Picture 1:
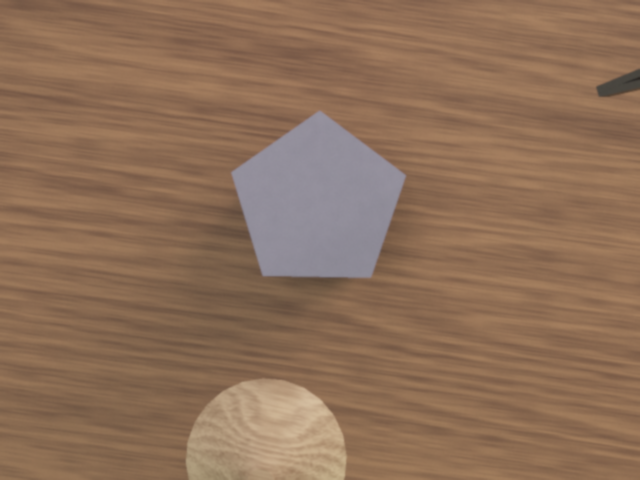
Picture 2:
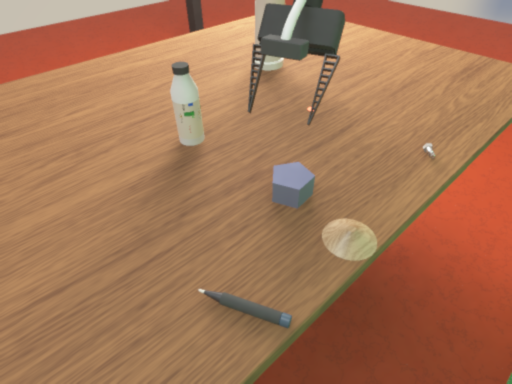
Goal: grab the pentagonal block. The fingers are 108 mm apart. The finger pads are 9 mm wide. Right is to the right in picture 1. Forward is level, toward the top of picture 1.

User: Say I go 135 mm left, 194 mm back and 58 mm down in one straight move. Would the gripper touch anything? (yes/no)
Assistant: yes
